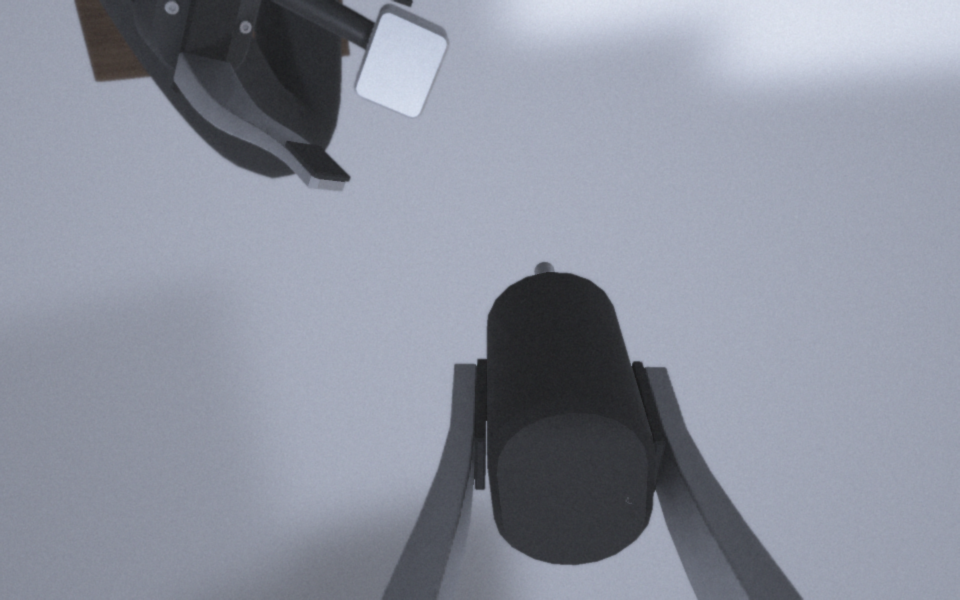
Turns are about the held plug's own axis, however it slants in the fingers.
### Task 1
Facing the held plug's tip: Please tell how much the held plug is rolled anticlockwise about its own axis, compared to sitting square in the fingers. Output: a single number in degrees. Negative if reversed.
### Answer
-6

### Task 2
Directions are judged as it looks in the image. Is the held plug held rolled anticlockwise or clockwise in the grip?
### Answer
Anticlockwise

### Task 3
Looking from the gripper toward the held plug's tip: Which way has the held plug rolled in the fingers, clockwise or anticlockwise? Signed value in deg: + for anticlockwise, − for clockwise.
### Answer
6
